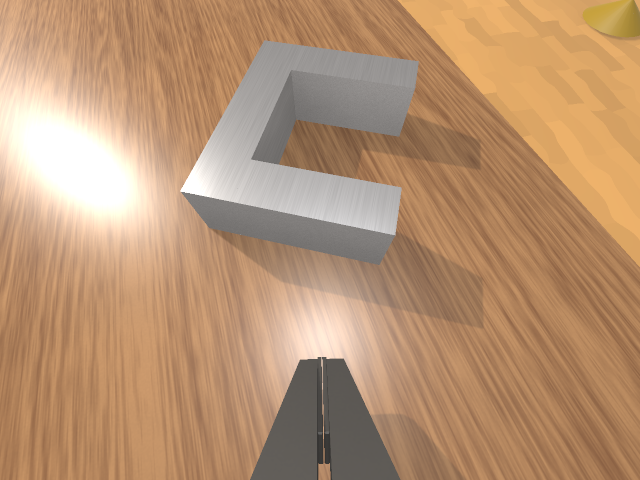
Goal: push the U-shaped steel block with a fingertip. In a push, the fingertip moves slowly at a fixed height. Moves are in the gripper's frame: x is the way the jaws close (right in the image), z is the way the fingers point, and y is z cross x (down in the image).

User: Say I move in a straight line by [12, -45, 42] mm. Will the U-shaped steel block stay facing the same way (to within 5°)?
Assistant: No

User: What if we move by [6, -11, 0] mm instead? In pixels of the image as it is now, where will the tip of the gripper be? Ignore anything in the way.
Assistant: [342, 338]

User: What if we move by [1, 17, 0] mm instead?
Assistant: [325, 411]

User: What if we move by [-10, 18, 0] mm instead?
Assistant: [293, 414]
